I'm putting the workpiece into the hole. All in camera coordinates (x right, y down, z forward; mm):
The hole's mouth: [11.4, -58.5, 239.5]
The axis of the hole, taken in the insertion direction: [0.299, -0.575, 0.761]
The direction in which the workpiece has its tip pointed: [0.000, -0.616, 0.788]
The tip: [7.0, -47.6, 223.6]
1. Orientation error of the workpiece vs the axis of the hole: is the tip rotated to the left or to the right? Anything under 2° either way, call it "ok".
Left
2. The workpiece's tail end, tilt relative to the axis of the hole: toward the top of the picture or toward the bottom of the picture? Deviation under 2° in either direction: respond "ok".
ok
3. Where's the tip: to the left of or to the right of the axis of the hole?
Right
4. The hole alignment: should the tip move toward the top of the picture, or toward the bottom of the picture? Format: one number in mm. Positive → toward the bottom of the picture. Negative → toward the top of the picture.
1
